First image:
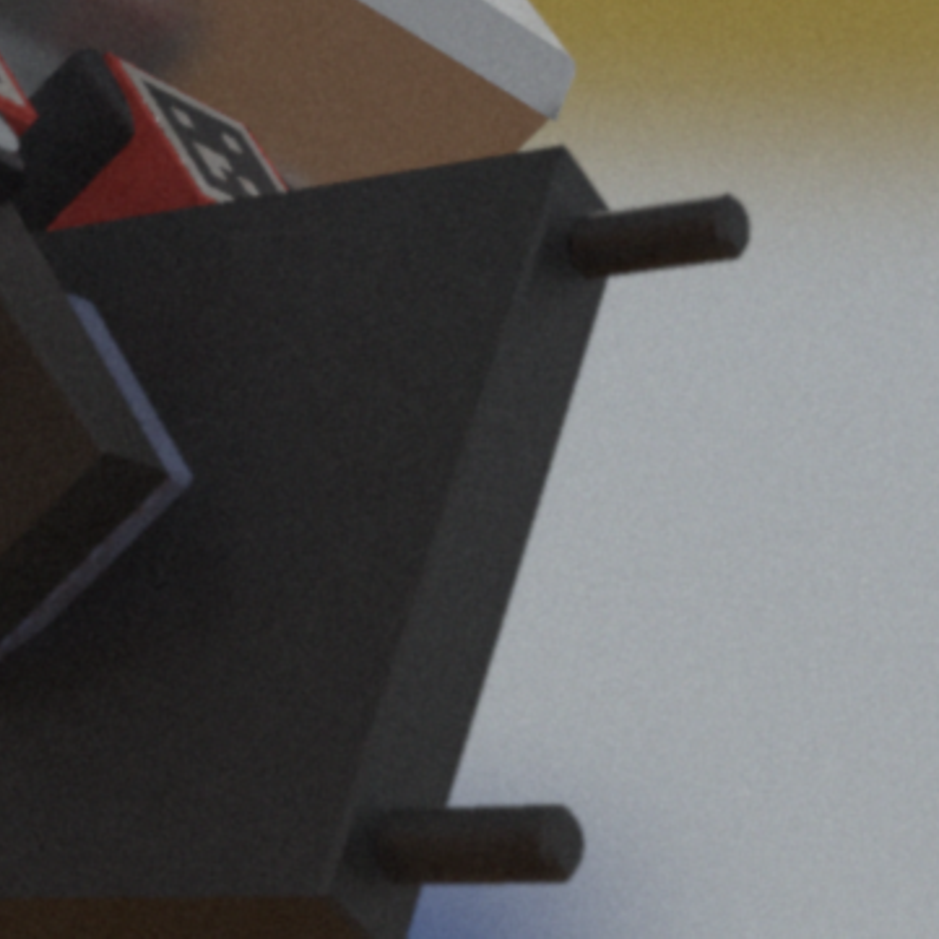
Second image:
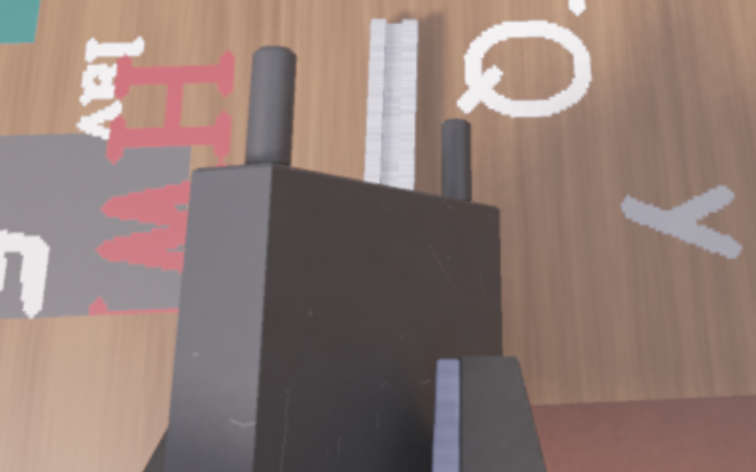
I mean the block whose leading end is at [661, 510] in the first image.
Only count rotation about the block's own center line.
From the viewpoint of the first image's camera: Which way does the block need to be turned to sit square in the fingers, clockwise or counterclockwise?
counterclockwise
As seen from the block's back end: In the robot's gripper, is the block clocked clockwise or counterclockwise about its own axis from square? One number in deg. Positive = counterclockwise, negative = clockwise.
+23
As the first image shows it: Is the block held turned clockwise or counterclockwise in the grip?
clockwise
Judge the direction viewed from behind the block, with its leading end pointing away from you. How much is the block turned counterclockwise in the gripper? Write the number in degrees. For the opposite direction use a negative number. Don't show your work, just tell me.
+23
